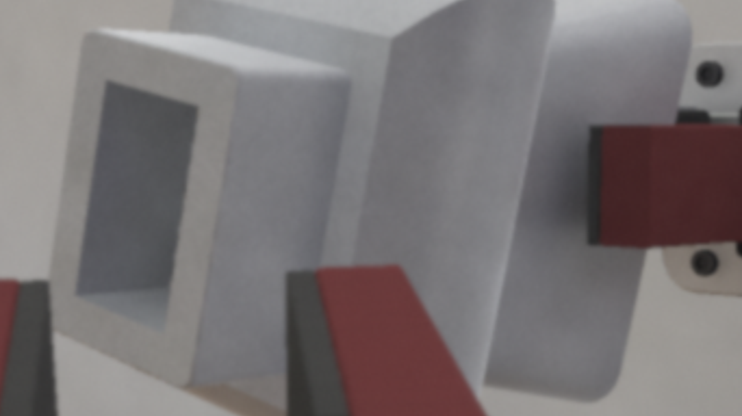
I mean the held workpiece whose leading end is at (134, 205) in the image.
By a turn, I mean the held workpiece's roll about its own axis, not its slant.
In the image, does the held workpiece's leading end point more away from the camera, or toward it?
toward
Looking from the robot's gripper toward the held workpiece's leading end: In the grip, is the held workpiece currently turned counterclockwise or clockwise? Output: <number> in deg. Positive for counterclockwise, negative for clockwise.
12
